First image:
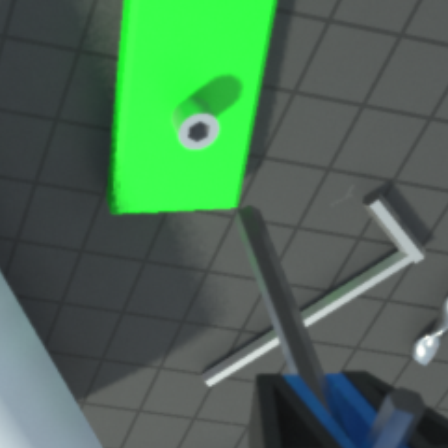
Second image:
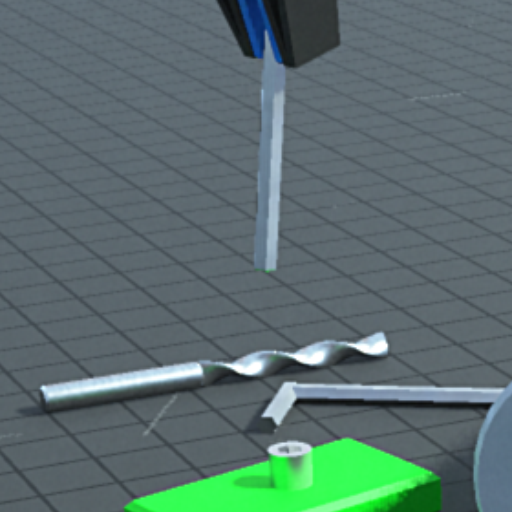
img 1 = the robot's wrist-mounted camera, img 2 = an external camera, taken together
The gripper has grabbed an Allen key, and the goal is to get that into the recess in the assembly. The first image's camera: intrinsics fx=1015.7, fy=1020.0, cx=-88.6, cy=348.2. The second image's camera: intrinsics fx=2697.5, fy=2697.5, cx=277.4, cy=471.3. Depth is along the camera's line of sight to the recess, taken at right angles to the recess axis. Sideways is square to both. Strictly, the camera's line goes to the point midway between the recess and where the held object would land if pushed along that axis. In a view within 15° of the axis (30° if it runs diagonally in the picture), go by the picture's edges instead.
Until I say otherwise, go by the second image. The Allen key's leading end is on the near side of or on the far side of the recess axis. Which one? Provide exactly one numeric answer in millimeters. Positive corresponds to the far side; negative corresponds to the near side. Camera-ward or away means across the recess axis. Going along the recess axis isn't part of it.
-1.8
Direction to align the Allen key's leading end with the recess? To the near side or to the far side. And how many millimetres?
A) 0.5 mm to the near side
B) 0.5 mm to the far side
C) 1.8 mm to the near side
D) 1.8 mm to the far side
D
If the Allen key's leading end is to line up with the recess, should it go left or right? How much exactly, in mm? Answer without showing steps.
2.0 mm right
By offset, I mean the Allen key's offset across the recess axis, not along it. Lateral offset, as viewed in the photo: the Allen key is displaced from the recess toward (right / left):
Left
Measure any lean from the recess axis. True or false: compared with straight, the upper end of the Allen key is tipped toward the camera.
False
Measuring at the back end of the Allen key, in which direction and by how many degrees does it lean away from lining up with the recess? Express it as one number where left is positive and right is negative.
-5°
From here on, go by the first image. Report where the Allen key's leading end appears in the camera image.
x=246, y=213
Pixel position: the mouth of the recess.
x=198, y=131
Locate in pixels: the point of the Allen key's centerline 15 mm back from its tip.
x=279, y=300
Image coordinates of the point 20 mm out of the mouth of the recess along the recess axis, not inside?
x=235, y=209
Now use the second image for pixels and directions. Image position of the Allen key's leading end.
x=264, y=269
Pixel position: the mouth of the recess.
x=289, y=449
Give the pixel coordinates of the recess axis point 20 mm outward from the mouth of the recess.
x=282, y=302
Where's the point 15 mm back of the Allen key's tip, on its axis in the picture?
x=270, y=151
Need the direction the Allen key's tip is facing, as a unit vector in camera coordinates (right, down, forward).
[-0.05, 0.96, 0.28]
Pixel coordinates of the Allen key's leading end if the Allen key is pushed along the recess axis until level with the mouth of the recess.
x=274, y=454
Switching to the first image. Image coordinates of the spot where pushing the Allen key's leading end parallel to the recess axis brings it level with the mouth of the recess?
x=199, y=114
